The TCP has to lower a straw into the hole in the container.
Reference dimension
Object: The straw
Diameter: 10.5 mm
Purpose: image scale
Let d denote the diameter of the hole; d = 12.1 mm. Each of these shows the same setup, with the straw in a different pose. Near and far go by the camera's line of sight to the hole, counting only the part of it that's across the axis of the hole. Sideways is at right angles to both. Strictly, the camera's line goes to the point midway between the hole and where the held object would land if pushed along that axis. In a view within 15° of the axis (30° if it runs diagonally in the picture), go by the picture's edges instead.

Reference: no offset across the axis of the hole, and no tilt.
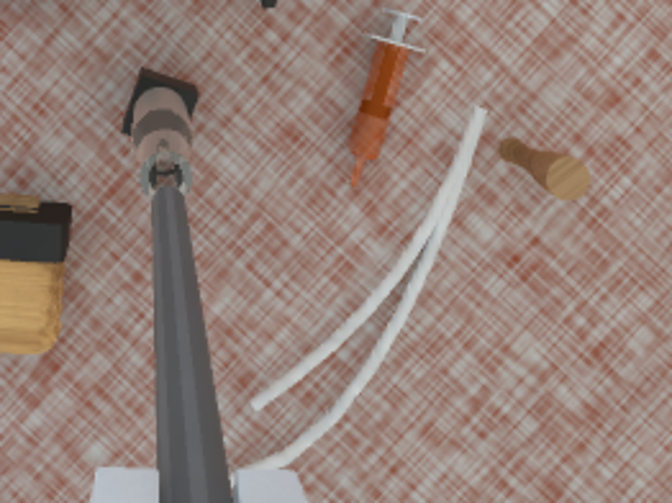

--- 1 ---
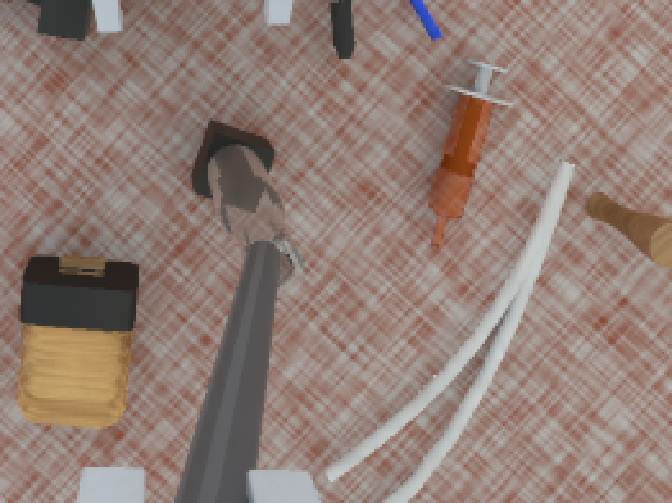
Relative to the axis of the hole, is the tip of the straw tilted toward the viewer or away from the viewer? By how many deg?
away, 12.0 degrees
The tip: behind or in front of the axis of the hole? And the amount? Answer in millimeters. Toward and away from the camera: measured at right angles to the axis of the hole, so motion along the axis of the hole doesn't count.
in front, 10 mm
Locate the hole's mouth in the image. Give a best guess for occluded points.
[275, 268]
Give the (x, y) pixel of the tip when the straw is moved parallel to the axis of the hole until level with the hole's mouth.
[257, 243]

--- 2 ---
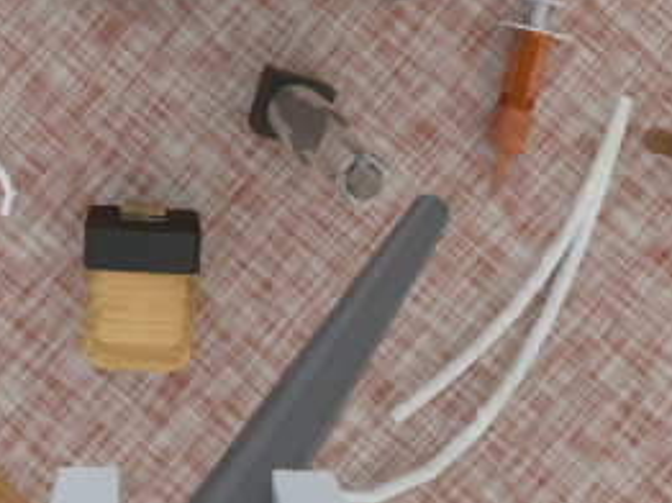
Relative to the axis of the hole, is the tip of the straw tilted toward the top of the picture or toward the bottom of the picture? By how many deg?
up, 2.3 degrees
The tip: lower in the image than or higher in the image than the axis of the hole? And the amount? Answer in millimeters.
0 mm
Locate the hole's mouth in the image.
[364, 181]
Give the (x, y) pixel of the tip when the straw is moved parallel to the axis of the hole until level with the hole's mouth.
[395, 181]
